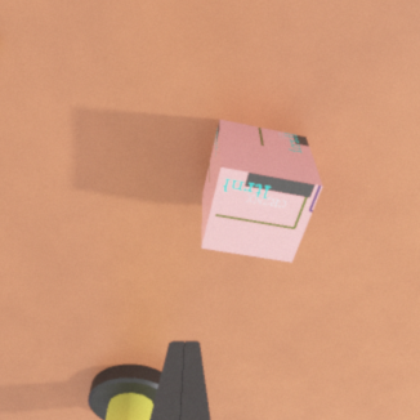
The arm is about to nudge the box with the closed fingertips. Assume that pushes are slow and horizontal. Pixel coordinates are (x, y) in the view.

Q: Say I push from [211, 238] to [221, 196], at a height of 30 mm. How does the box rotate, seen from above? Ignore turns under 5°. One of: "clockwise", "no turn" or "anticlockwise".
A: clockwise
